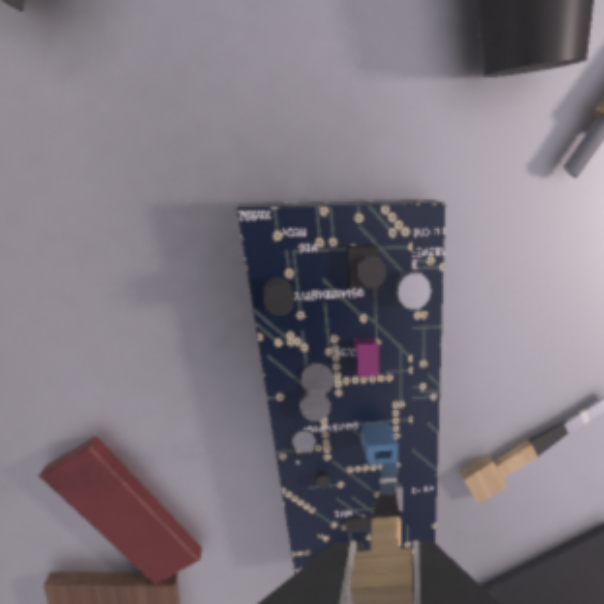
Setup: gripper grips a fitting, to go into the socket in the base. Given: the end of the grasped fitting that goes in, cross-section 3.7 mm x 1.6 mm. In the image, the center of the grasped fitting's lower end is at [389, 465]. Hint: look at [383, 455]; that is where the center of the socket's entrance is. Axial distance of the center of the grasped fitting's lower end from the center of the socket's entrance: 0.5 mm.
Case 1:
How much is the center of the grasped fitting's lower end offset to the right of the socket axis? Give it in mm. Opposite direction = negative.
0.6
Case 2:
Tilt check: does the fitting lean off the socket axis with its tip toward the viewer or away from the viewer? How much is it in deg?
away, 3°
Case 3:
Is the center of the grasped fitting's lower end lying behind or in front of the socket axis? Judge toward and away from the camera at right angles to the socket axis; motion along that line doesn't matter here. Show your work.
Tip at [389, 465], socket at [383, 455]
Gap along the axis ≈ 0.5 mm
Pushed straight in, it lands at [389, 464]
Its miss has a component of 11.1 px away from the viewer
Scale that way ≈ 3.6 px/mm
Offset = 11.1 / 3.6 = 3.1 mm
Answer: behind
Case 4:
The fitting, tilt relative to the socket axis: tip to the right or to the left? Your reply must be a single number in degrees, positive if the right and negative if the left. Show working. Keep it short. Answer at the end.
Tip at [389, 465]
50 mm back along its center line: [382, 596]
If it were straight, that would be at [438, 592]
The difference has a component of 53.1 px to the left
At about 5.67 px/mm, that's 53.1 / 5.67 = 9.4 mm
Its back end leans asin(9.4 / 50) = 11° that way, so its tip points to the right
Answer: 11
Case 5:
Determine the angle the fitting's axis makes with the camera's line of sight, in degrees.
27°
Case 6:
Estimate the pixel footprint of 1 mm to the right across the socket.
4.0
